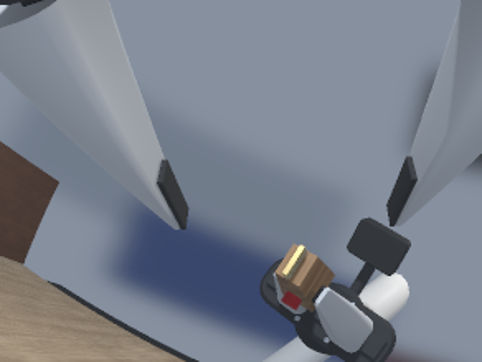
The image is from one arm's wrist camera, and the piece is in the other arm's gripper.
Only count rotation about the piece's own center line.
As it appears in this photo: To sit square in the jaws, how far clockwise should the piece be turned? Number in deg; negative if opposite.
5
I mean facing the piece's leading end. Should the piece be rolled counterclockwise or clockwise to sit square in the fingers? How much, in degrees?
Clockwise, 5°
